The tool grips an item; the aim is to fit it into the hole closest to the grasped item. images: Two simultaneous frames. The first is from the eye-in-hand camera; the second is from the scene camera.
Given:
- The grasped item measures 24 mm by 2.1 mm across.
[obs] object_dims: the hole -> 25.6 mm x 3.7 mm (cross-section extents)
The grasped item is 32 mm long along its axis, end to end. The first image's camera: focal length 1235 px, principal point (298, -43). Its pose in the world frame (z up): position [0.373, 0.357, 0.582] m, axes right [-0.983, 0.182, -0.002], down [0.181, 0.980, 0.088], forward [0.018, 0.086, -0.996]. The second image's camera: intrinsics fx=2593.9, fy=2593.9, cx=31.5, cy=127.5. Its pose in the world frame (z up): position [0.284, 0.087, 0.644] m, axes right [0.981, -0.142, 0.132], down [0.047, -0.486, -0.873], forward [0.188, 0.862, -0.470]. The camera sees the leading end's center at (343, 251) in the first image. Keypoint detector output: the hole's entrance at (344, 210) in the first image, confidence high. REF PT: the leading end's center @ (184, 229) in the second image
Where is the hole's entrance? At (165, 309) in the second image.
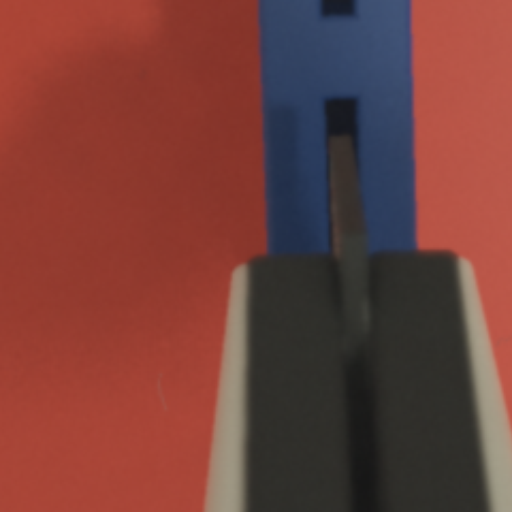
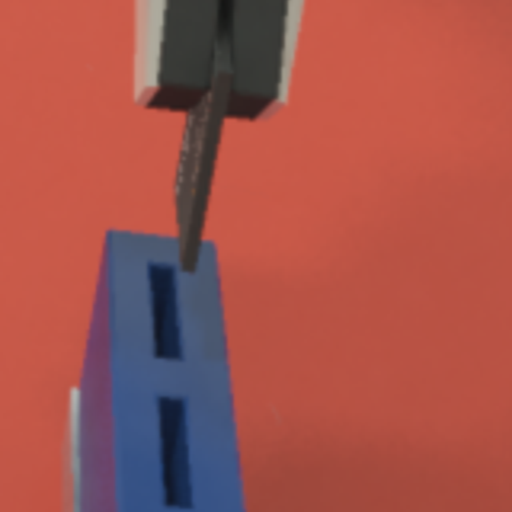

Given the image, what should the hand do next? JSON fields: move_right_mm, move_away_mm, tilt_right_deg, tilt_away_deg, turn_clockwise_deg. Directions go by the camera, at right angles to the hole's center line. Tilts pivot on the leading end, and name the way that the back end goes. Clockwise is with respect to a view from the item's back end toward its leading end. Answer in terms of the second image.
{"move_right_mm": -0.5, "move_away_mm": -0.2, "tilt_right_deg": 0, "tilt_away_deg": 0, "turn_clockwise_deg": 0}
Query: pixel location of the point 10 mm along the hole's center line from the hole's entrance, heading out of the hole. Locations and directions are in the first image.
(347, 238)
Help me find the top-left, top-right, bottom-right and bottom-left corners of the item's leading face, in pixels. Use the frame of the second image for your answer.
(173, 187), (187, 189), (195, 274), (180, 272)
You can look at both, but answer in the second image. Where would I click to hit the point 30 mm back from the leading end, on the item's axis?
(218, 44)
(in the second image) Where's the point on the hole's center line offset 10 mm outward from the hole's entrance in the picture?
(176, 251)
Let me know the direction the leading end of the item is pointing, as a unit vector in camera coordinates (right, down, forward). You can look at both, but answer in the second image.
[-0.13, 0.87, 0.47]
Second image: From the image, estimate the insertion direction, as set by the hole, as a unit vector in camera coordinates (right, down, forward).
[-0.13, 0.87, 0.47]
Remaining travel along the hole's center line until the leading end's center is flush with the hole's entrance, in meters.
0.014 m
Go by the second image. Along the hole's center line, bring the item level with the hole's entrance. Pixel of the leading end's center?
(169, 309)
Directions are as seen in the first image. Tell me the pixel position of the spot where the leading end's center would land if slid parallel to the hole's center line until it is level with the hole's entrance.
(339, 211)
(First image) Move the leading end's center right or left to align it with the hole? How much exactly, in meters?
Right, 0.001 m
